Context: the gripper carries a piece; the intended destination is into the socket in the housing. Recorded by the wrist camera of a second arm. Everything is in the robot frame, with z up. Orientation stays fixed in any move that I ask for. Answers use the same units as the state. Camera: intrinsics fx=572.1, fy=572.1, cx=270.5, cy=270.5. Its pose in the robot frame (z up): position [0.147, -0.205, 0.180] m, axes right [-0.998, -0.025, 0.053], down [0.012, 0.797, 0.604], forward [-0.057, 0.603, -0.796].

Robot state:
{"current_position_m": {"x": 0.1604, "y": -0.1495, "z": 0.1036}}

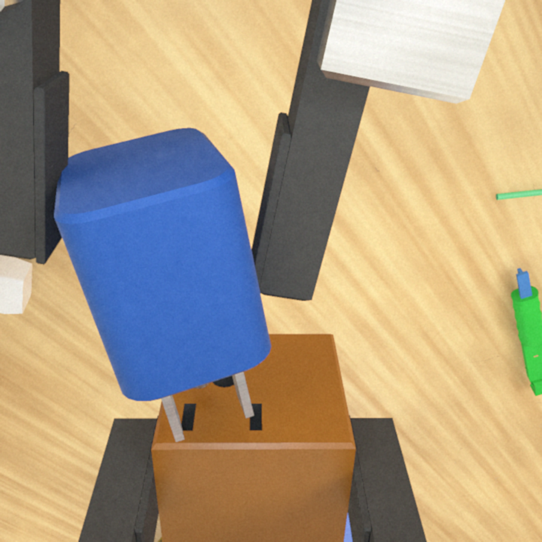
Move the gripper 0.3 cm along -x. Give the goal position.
{"x": 0.1574, "y": -0.1495, "z": 0.1036}
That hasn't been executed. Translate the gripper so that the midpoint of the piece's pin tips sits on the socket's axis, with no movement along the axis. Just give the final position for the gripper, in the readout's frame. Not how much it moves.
{"x": 0.1574, "y": -0.1490, "z": 0.0996}
